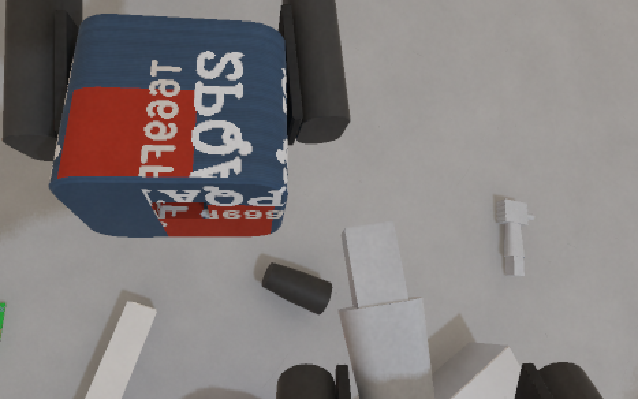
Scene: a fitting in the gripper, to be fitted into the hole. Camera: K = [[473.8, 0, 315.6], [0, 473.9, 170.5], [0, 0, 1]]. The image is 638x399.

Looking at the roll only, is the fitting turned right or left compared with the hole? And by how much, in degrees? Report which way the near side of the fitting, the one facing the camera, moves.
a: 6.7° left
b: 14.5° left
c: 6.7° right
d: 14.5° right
a
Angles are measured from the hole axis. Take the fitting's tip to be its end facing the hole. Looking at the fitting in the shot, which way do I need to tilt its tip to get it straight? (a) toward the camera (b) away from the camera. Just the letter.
b
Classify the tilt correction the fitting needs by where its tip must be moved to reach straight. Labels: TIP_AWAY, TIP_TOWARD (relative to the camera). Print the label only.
TIP_AWAY
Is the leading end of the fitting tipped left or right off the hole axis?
left
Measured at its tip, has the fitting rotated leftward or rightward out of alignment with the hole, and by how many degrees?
Leftward, 7.6°
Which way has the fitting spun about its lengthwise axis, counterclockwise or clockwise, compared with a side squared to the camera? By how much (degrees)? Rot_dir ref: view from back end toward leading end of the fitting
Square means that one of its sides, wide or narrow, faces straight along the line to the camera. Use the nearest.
clockwise, 8.6°
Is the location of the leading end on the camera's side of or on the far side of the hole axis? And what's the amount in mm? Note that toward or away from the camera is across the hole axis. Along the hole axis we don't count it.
far side, 1 mm
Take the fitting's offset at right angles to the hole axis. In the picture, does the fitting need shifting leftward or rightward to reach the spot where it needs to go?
It needs shifting leftward.
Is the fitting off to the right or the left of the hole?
It's off to the right.
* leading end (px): (365, 226)
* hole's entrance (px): (182, 210)
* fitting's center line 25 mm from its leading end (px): (392, 371)
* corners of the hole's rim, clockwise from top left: (150, 202), (206, 202), (210, 218), (159, 218)
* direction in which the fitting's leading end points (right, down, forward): [-0.16, -0.96, 0.22]
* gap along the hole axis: 3 mm
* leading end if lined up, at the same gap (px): (180, 228)
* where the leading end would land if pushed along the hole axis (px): (364, 209)
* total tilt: 12.1°
